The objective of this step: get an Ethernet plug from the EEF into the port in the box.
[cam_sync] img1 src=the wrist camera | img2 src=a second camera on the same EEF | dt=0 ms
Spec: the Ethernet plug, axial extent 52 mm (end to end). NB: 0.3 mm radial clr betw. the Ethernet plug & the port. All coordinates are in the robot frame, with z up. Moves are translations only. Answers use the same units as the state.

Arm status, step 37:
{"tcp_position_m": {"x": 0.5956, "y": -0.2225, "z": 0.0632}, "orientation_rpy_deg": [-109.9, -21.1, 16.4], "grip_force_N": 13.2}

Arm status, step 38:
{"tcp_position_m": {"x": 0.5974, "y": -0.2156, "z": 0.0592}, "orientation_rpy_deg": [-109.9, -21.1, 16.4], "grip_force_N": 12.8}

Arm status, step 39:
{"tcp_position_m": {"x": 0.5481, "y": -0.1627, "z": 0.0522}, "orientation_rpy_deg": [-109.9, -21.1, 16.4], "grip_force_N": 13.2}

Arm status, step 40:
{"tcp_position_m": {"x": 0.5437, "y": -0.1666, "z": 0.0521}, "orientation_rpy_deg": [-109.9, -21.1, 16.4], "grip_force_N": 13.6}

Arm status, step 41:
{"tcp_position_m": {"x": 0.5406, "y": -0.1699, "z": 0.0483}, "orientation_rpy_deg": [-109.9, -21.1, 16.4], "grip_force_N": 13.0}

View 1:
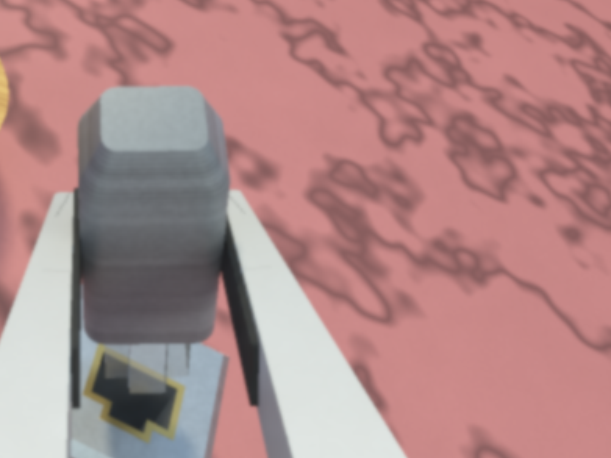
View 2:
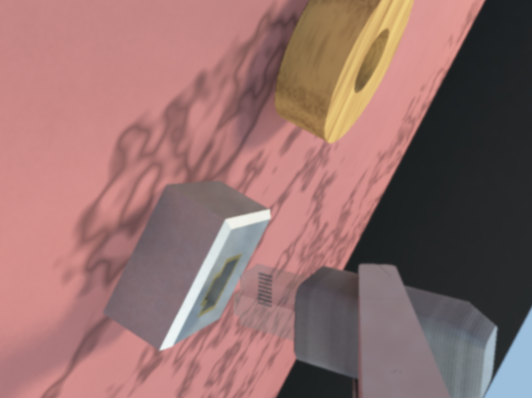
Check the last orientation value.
[-109.9, -21.1, 16.4]
